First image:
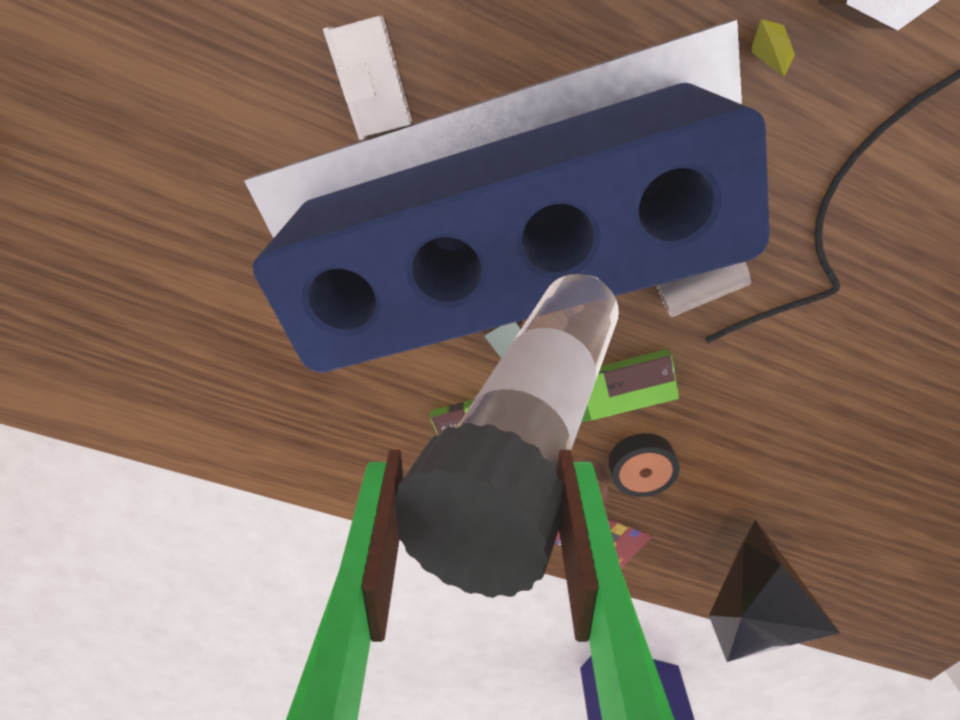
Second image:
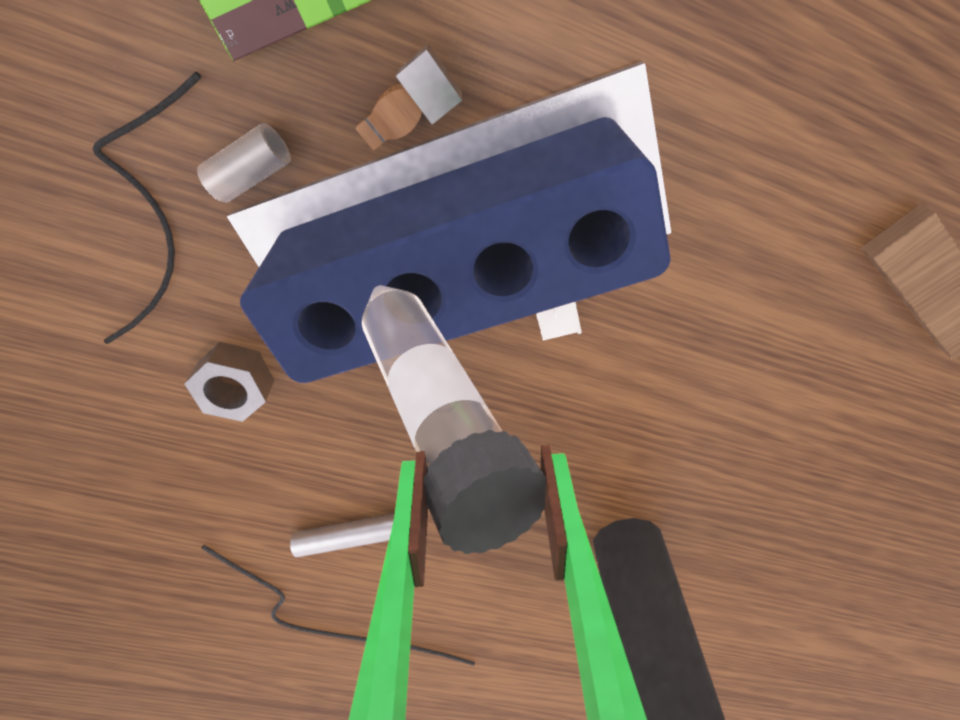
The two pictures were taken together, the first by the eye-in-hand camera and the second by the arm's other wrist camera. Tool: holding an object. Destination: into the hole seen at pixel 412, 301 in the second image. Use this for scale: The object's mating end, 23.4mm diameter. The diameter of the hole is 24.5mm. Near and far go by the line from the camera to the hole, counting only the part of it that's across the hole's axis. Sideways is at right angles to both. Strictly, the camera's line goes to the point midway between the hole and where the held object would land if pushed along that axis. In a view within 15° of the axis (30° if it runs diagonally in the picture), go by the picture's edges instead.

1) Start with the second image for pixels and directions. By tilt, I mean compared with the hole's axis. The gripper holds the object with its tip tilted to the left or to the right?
The tip is tilted to the left.
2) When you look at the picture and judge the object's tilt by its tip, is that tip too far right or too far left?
The tip is too far left.
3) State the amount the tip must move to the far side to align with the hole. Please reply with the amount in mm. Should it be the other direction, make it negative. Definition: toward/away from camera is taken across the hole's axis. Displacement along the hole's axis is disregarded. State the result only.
+7.7
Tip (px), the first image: [592, 284]
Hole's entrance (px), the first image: [558, 241]
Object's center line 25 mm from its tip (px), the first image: [576, 315]
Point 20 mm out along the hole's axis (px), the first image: [565, 264]
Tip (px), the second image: [379, 292]
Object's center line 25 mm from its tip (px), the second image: [396, 324]
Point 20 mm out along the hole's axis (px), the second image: [409, 327]
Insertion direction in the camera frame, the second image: [-0.03, -0.59, 0.81]
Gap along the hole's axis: 10.9 mm
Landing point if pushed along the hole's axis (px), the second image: [382, 279]
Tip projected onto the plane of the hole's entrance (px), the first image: [587, 271]
